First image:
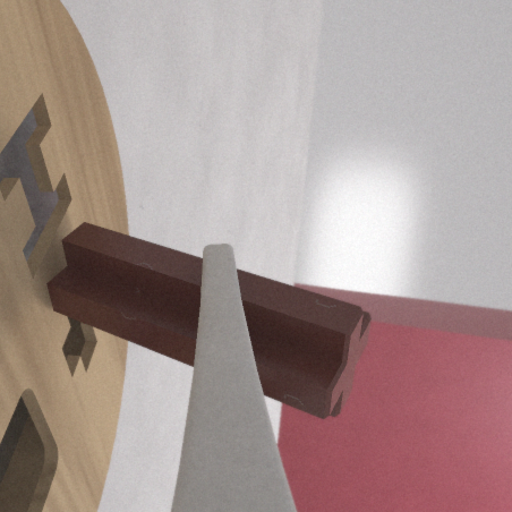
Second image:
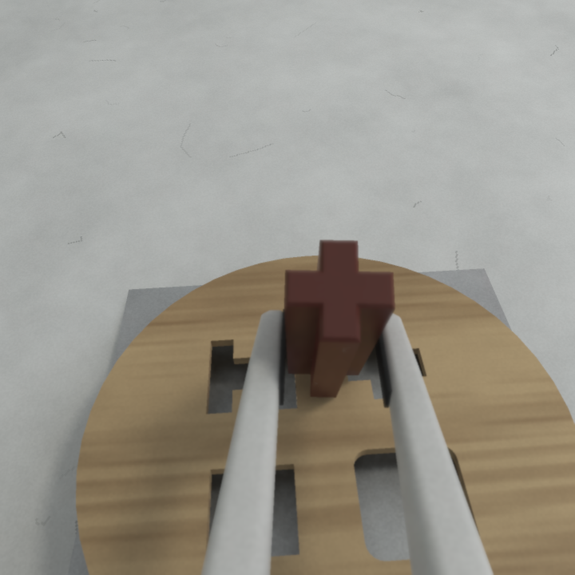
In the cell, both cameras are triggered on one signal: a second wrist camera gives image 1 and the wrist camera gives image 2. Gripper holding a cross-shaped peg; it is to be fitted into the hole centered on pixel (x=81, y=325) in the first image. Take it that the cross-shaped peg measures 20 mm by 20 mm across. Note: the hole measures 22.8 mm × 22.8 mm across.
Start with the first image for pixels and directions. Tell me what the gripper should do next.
Tilt the cross-shaped peg's rear end 15° toward the top of the picture and 15° further from the camera, pivoting on its leading end. Roll it 5° anticlockwise, as seen from its rear end. Move the cross-shaped peg 12.3 mm toward the bottom of the picture and 13.5 mm further from the camera. Then guide it straight in.
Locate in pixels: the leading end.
(78, 269)
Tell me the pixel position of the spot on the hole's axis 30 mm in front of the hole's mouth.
(210, 332)
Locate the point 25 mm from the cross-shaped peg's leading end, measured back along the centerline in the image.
(179, 304)
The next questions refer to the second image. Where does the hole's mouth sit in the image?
(384, 364)
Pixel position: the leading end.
(323, 362)
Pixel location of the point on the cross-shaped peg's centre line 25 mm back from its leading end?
(328, 338)
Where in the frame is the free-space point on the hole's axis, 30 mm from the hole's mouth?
(397, 296)
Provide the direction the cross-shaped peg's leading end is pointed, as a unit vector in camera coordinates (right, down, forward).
[0.01, 0.36, 0.93]
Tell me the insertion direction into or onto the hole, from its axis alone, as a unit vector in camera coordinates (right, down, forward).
[0.03, 0.68, 0.74]
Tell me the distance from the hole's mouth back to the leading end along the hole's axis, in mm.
3.6
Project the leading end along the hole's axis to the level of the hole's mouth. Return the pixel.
(322, 369)
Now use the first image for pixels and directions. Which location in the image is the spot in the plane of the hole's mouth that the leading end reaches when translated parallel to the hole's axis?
(62, 268)
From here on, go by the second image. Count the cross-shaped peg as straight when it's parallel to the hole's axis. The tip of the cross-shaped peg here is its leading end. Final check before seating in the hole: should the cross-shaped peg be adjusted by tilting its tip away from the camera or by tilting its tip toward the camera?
It should be adjusted by tilting its tip 21° toward the camera.
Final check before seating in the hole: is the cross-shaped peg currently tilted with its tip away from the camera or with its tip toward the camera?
It is tilted with its tip 21° away from the camera.
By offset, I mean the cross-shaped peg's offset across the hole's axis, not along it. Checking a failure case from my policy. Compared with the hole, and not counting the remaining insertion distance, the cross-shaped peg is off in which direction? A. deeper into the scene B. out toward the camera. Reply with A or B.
B
